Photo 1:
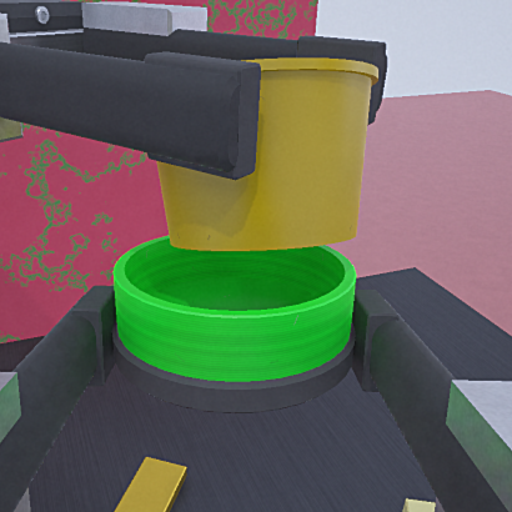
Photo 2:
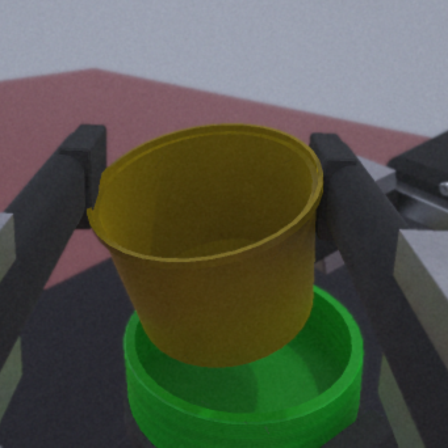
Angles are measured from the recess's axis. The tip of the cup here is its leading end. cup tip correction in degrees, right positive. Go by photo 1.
-4

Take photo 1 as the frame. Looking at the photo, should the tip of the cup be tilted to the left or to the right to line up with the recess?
To the left.

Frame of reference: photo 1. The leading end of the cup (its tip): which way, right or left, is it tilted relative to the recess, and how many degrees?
Right, 4°

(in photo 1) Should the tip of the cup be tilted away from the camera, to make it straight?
Yes

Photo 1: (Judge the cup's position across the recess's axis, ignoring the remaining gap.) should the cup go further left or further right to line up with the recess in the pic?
further left

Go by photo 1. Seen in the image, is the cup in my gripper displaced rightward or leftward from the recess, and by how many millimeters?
Rightward, 7 mm
